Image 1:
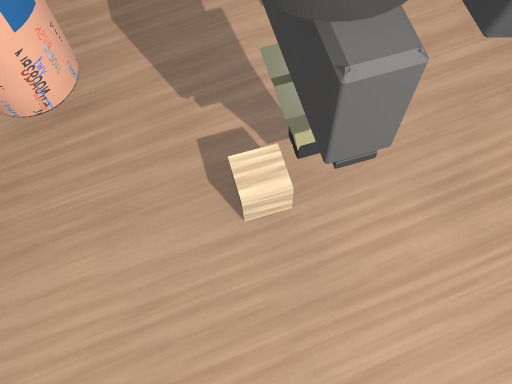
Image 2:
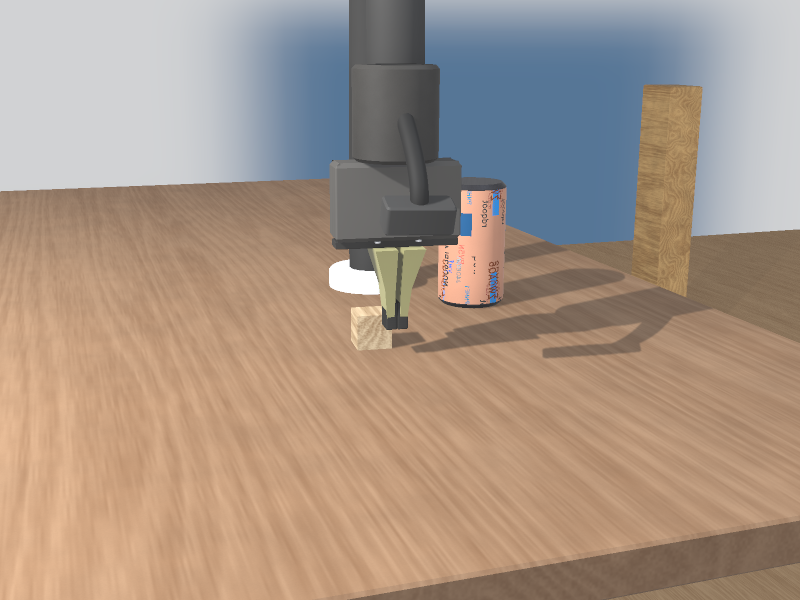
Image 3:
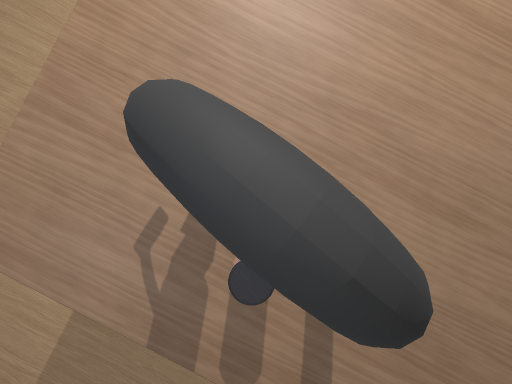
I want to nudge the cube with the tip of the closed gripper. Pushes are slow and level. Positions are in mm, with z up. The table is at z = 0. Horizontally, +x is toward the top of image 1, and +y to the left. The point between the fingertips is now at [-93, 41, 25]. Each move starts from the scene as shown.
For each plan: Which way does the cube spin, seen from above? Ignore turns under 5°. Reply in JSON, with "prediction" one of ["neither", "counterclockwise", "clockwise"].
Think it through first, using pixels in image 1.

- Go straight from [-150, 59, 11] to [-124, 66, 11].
Center of mass: [260, 183]
Path: [278, 242] to [265, 200]
The line of the push goes through the center of mass.
That leaves almost no lever to turn it.
Answer: {"prediction": "neither"}

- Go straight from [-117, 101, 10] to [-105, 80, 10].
Center of mass: [260, 183]
Path: [208, 190] to [242, 172]
Looking along the push, its line passes 14 mm left of the center of mass.
Pushing on the left turns it clockwise.
Answer: {"prediction": "clockwise"}
